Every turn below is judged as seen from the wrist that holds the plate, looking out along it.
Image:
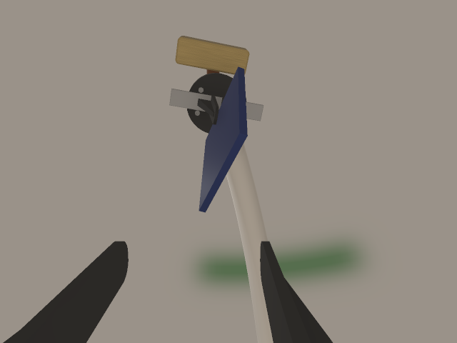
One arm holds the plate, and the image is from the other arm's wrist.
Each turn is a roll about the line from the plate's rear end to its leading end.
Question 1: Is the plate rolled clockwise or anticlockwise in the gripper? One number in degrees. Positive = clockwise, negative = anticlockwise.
-10
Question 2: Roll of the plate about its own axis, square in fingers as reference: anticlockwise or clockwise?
anticlockwise
